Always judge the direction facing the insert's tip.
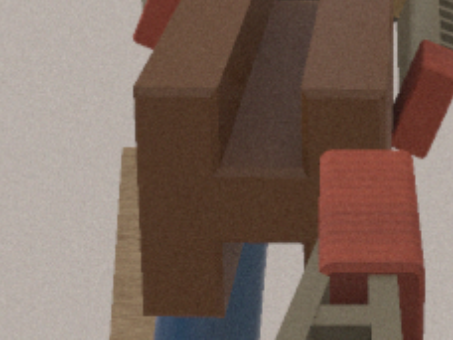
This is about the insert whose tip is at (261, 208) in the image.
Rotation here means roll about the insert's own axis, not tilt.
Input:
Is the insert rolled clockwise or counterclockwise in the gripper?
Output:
Counterclockwise
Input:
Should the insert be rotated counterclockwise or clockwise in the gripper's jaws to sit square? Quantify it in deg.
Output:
Clockwise, 23 degrees
